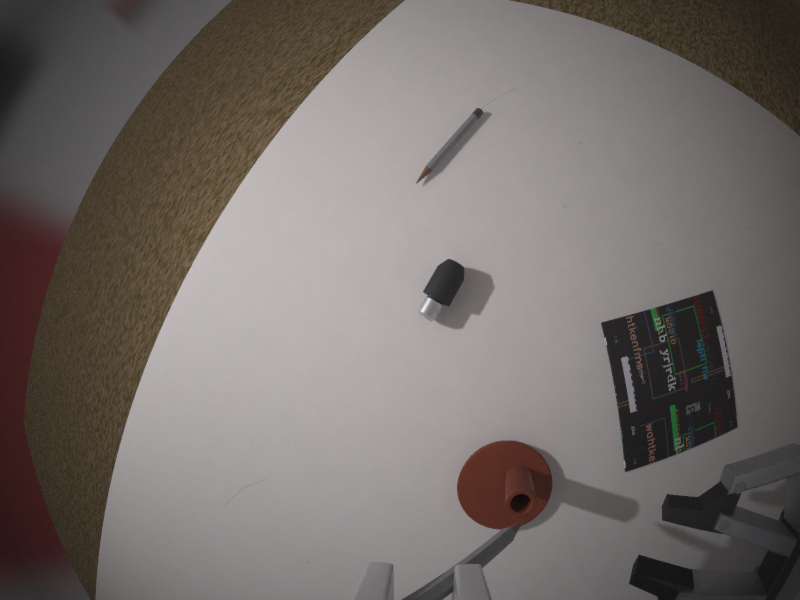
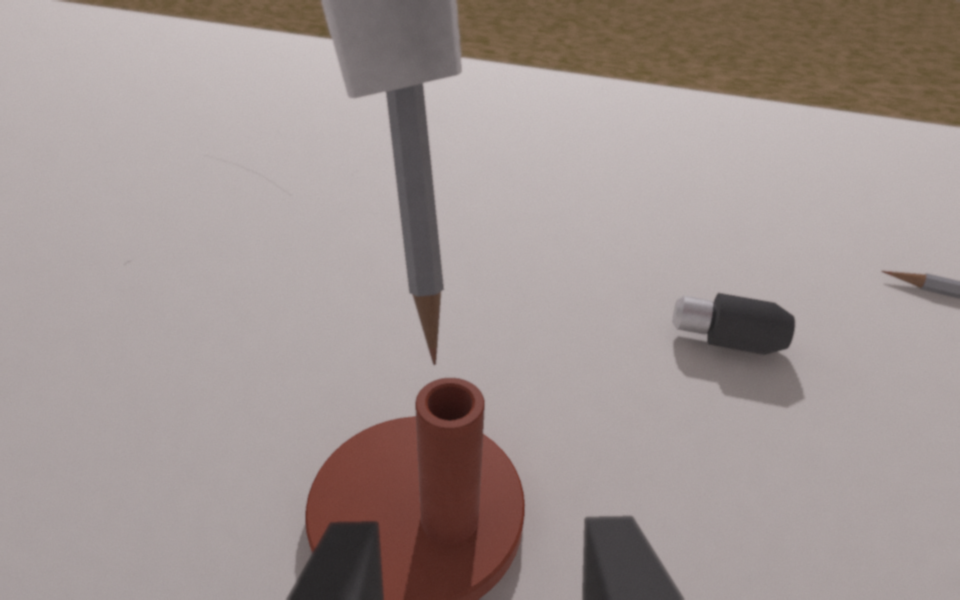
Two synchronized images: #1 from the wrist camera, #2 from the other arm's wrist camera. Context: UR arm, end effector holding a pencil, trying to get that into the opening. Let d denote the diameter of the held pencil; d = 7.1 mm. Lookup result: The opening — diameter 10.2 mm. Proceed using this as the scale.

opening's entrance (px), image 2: (450, 401)
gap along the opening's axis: 13.3 mm
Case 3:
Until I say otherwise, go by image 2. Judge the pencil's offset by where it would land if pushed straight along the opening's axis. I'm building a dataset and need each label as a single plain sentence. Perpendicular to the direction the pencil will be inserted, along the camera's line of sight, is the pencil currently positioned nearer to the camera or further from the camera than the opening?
It is positioned nearer to the camera.
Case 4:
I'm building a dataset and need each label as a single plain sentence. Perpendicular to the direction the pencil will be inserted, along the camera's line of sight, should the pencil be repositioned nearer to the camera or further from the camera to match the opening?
It should be repositioned further from the camera.
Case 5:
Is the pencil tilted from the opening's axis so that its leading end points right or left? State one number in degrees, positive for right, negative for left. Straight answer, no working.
5
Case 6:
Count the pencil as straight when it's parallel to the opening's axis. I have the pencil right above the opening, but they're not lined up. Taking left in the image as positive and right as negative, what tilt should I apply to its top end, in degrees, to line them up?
-5°
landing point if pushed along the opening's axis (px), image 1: (521, 510)
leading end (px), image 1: (522, 520)
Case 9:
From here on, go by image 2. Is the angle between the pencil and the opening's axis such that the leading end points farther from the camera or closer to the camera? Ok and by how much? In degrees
closer, 24°
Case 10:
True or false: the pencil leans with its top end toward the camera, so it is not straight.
False
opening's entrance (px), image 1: (520, 503)
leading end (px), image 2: (434, 364)
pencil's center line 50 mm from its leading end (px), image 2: (407, 116)
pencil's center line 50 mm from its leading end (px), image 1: (464, 570)
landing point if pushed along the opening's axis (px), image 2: (435, 407)
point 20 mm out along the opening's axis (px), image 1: (522, 519)
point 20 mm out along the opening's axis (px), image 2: (450, 335)
